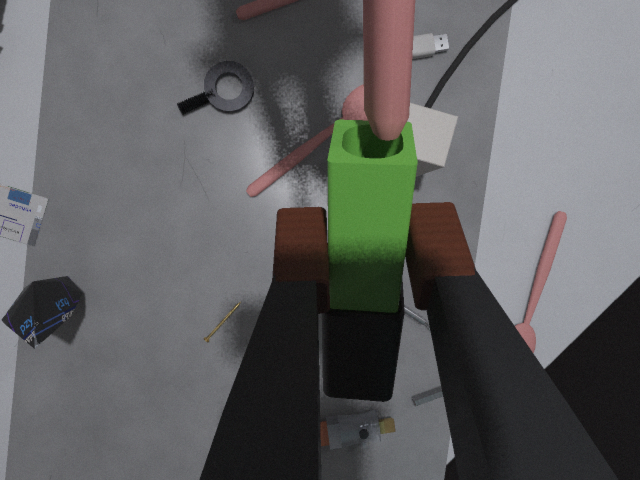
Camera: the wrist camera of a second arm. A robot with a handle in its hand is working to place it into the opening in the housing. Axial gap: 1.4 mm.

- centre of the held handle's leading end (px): (385, 133)
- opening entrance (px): (372, 140)
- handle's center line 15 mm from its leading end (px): (387, 48)
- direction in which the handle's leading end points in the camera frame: [0.07, 0.80, 0.60]
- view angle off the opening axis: 66°
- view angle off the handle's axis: 66°
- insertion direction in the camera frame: [0.01, 0.80, 0.61]
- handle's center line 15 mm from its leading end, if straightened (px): (392, 48)
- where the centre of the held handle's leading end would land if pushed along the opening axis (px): (385, 140)
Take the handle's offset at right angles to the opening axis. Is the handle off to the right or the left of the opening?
It's off to the right.
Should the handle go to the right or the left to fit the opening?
It should go to the left.
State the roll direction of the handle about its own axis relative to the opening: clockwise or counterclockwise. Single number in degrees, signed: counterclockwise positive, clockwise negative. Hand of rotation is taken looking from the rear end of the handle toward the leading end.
+22
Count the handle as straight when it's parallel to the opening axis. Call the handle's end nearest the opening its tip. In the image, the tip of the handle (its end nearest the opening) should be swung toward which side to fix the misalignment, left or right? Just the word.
left
